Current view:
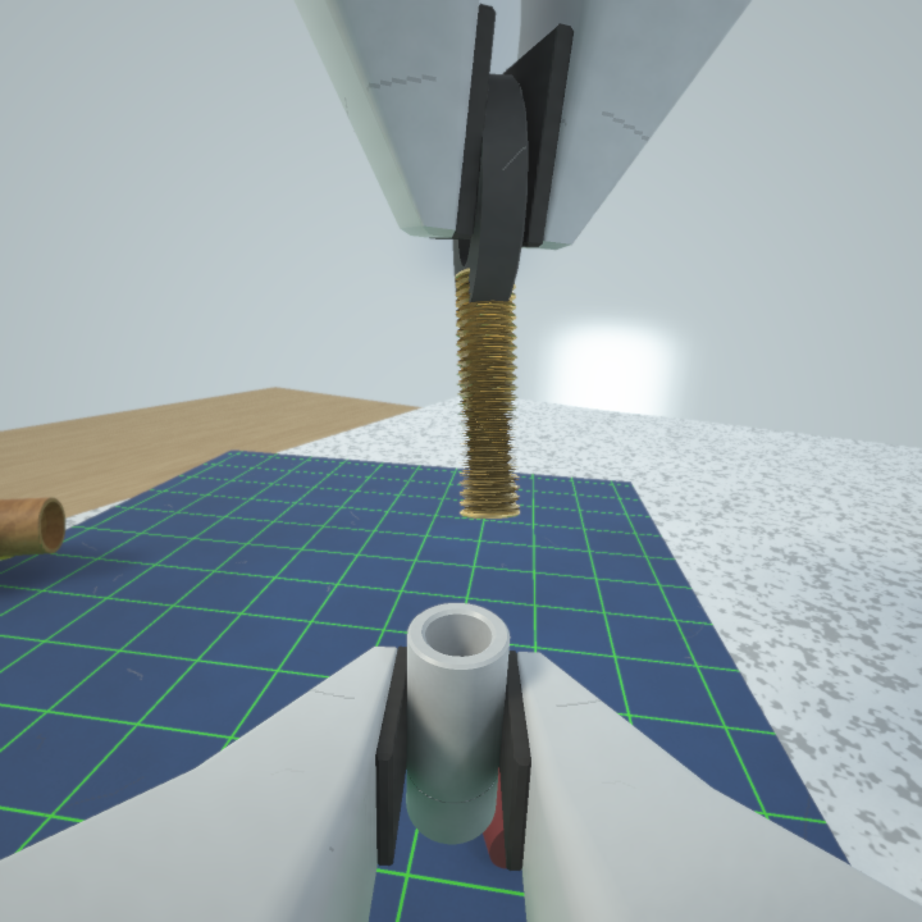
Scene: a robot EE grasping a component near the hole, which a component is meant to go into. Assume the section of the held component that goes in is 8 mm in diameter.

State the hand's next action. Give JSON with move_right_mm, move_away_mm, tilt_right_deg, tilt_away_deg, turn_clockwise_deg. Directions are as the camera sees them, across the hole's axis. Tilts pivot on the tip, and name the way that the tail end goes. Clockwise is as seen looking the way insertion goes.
{"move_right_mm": -3.3, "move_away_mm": -3.5, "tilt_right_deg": 4, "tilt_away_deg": -17, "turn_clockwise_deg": 0}

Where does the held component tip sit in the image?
(490, 514)

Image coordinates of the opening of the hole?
(458, 631)

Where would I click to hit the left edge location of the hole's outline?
(425, 628)

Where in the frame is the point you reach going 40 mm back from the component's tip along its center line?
(483, 200)

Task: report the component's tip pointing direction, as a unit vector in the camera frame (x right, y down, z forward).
[0.02, 1.00, 0.03]

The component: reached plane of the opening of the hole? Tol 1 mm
no

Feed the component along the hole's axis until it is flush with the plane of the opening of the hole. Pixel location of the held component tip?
(483, 616)
